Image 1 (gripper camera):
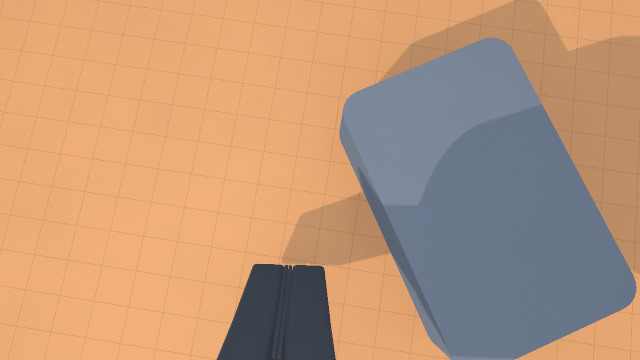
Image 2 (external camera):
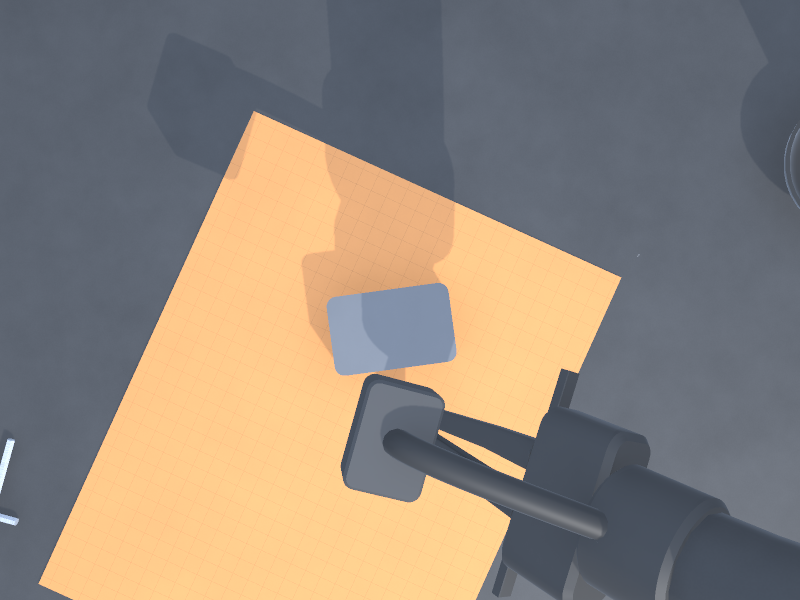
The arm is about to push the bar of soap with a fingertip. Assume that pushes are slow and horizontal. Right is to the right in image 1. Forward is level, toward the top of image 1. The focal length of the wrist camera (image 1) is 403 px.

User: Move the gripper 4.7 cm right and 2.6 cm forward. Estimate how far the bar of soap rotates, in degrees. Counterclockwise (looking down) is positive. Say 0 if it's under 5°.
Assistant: -10

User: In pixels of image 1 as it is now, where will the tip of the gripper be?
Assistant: (439, 194)

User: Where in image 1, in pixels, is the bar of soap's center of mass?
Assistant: (468, 200)

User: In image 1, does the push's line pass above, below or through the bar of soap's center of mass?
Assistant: Above it

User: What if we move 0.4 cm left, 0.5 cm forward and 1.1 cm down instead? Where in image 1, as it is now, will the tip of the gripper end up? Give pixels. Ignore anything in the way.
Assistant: (279, 259)
